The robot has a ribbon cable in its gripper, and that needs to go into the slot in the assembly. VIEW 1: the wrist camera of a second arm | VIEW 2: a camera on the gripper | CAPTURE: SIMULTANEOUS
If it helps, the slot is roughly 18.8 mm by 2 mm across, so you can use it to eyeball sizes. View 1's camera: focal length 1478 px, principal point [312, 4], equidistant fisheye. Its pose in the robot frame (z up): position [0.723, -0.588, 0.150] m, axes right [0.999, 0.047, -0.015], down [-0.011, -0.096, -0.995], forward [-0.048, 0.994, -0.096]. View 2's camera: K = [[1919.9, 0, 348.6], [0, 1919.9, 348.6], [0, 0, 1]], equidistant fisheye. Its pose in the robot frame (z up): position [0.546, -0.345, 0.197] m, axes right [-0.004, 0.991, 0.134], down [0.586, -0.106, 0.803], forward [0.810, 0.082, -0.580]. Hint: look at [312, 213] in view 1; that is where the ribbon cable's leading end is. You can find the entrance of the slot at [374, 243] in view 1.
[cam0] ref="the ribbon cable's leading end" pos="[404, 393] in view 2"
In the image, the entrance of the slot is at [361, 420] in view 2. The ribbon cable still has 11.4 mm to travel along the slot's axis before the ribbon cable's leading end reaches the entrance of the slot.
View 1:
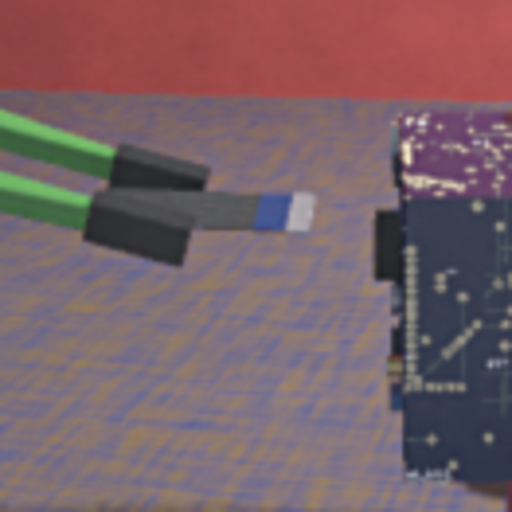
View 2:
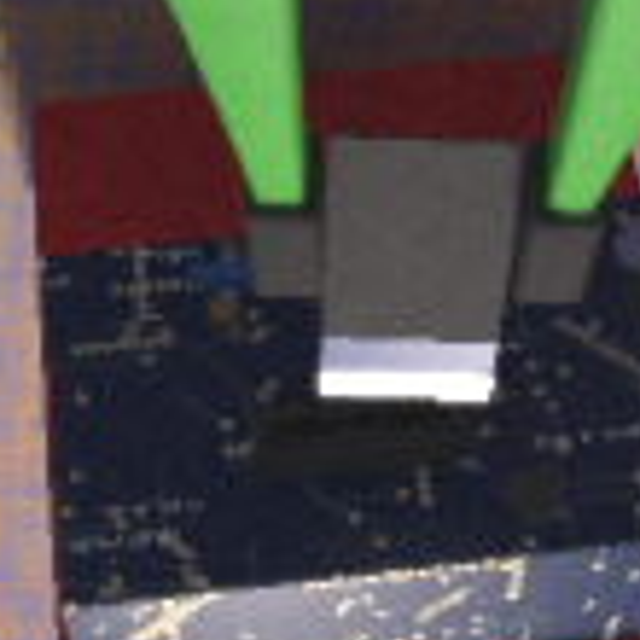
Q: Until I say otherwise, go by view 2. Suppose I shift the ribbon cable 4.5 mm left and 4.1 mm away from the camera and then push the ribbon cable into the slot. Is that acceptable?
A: No. Turn the ribbon cable 9 deg counterclockwise, as seen from its rear end. Then make that move, and guide it straight in.
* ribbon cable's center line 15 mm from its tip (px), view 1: [230, 211]
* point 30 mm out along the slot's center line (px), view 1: [209, 243]
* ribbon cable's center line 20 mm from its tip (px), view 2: [415, 278]
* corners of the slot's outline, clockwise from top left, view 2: [275, 421], [444, 403], [447, 418], [277, 436]
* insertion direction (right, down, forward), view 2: [0.00, 0.59, 0.81]
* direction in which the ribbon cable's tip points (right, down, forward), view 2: [-0.03, 0.57, 0.82]
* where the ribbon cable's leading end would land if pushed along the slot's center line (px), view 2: [401, 452]
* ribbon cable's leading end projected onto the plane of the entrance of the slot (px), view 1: [374, 213]
